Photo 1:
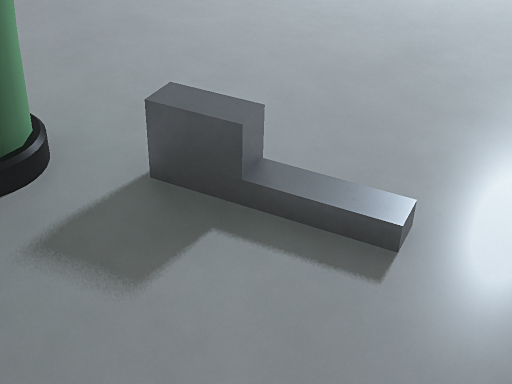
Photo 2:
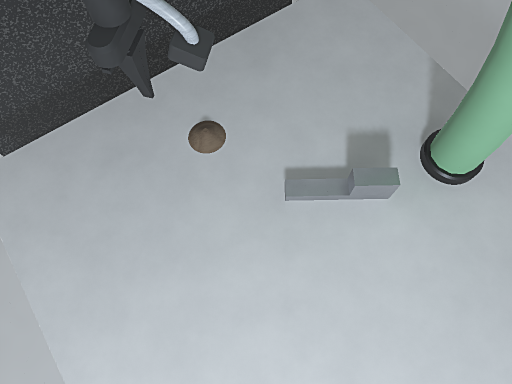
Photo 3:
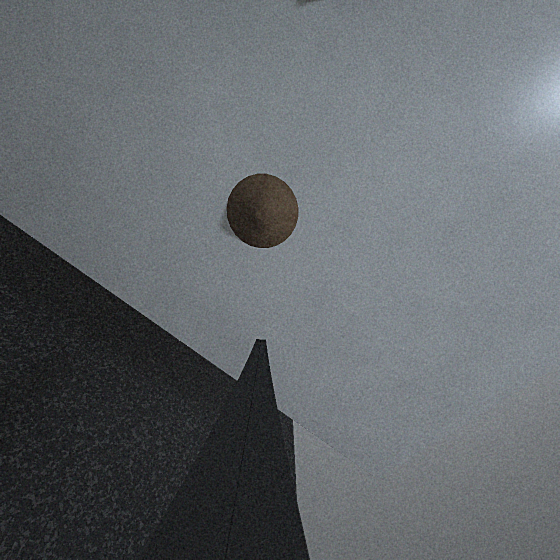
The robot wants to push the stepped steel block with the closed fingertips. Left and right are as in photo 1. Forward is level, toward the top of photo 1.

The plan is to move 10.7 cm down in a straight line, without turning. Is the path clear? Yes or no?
No
